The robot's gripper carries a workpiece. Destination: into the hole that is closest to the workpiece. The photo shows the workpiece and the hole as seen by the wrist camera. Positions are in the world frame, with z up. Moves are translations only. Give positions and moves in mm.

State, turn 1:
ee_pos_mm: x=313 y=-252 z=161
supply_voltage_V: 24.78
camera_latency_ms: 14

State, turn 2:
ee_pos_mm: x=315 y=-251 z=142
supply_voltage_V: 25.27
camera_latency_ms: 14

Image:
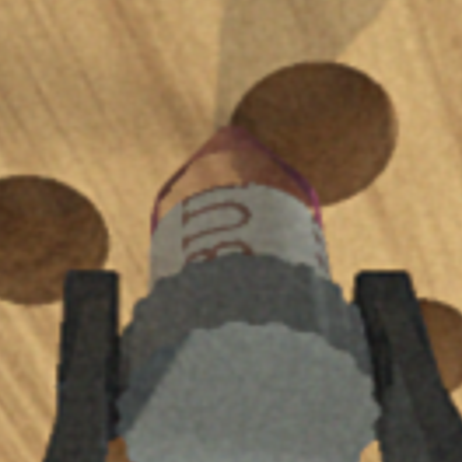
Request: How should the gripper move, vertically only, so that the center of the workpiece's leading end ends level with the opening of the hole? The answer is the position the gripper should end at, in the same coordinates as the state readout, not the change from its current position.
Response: x=315 y=-251 z=142
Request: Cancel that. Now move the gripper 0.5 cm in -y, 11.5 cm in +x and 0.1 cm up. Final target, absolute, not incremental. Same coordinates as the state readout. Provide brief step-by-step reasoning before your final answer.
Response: Now at x=315 y=-251 z=142
Move by x=115 y=-5 z=1
x: 315 + 115 = 430
y: -251 - 5 = -256
z: 142 + 1 = 143
Answer: x=430 y=-256 z=143
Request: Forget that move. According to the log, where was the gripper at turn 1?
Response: x=313 y=-252 z=161
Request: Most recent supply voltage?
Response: 25.27 V
